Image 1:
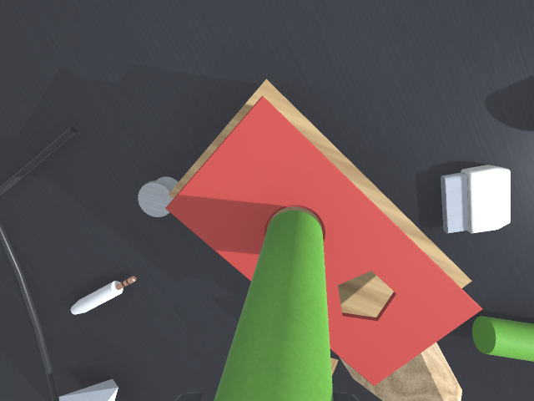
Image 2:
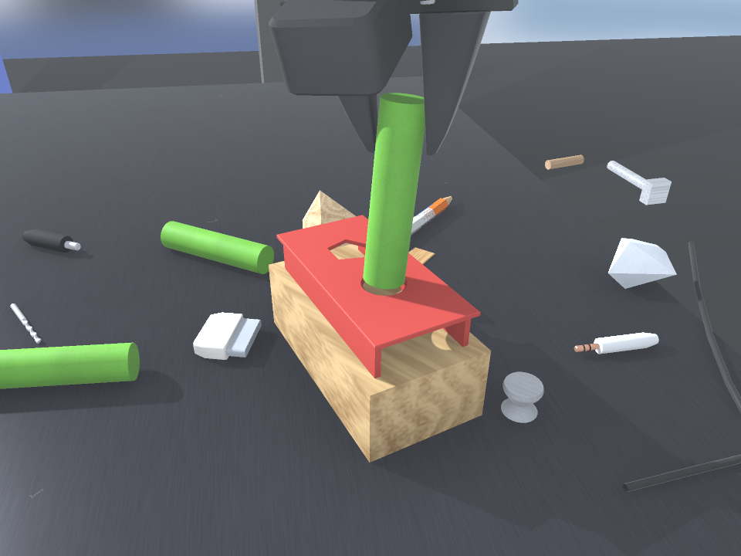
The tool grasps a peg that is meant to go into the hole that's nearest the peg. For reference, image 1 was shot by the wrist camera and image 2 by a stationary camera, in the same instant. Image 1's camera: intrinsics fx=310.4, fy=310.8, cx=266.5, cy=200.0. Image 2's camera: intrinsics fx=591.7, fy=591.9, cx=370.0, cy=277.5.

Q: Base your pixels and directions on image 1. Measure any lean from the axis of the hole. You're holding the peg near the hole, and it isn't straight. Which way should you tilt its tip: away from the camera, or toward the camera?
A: away

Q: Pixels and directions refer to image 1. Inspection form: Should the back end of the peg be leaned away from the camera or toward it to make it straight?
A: The back end should be leaned 4° toward the camera.

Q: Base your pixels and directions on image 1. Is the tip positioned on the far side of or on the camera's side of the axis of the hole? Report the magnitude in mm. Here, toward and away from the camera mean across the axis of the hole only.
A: camera's side, 0.1 mm

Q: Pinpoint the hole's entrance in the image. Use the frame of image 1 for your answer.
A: (294, 233)

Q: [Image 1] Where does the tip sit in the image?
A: (294, 236)

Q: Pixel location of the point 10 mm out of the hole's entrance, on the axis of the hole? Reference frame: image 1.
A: (294, 245)

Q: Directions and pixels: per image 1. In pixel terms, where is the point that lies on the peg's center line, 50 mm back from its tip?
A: (281, 346)

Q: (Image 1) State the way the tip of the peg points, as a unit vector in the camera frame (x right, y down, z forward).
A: [0.14, -0.35, 0.93]

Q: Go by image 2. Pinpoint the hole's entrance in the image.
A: (383, 282)

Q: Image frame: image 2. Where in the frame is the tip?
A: (383, 278)

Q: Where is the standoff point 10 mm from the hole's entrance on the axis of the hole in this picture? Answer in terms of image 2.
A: (384, 264)

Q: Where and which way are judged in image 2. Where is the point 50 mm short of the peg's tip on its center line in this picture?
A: (395, 177)

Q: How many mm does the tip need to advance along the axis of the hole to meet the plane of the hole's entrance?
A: 2.4 mm

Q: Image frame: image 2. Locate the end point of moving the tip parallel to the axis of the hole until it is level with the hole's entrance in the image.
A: (383, 282)

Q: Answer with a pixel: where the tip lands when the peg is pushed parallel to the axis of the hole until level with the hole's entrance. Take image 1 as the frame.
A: (294, 233)
